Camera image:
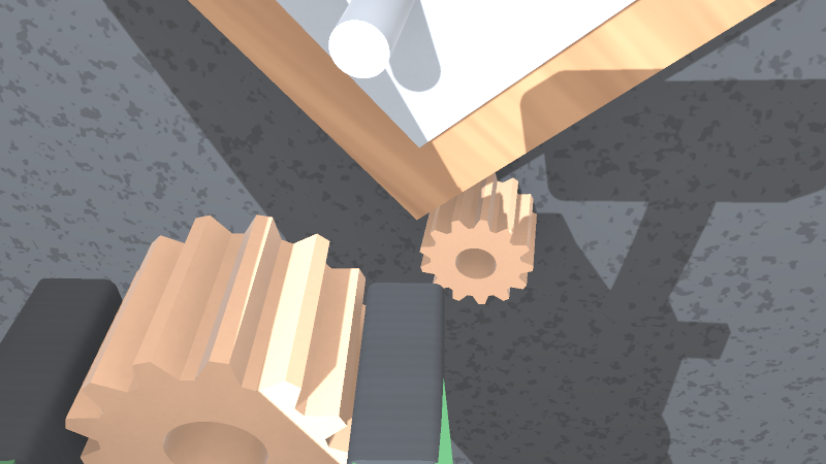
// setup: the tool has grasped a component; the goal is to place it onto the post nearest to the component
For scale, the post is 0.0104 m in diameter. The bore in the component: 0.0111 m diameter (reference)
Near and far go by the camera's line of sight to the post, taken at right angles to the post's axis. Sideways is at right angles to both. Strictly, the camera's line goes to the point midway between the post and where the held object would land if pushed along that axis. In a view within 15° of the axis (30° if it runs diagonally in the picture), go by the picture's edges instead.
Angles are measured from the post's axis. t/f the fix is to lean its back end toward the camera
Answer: false
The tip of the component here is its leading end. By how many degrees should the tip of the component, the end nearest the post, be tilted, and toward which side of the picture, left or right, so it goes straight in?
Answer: 7° to the right
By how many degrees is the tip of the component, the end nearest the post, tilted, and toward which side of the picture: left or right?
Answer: 7° to the left
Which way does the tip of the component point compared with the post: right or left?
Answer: Left
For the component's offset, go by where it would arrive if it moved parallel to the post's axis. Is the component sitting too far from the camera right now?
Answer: Yes
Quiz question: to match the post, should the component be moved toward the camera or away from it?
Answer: Toward it
